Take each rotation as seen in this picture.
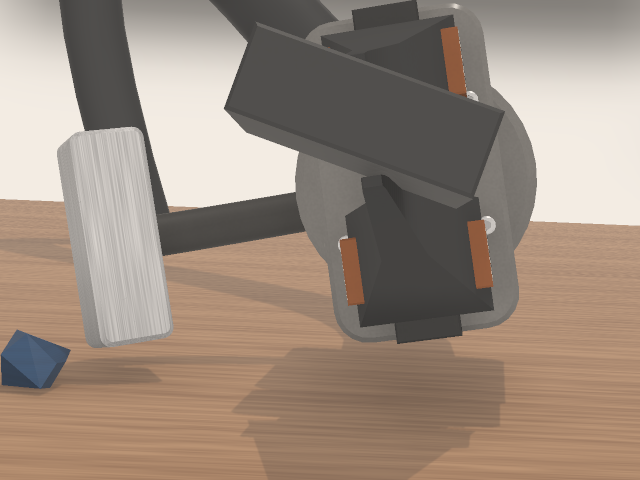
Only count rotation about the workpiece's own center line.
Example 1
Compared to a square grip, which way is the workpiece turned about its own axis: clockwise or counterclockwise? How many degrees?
Clockwise, 27.9°
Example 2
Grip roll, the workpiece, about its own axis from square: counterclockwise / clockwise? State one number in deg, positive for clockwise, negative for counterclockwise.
27.9
